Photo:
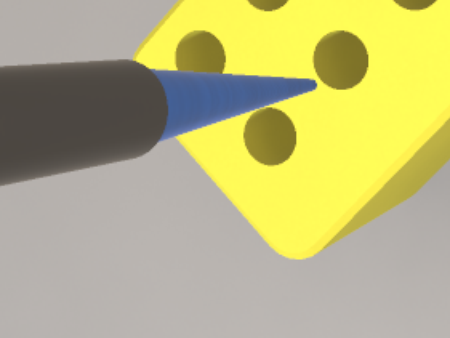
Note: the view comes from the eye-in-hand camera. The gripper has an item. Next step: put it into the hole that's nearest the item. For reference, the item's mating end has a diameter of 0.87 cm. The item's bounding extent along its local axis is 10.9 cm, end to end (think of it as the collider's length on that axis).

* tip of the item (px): (311, 84)
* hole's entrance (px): (340, 60)
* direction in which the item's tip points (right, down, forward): [0.35, 0.04, 0.94]
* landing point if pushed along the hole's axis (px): (350, 75)
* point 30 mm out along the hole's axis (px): (260, 76)
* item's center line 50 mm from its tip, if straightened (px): (129, 128)
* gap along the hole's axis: 16 mm
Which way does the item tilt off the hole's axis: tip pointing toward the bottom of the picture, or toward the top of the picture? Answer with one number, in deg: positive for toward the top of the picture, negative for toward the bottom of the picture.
-2
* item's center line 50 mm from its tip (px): (127, 108)
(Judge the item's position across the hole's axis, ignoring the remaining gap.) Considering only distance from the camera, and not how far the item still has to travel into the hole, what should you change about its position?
Move it farther from the camera
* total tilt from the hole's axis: 2°
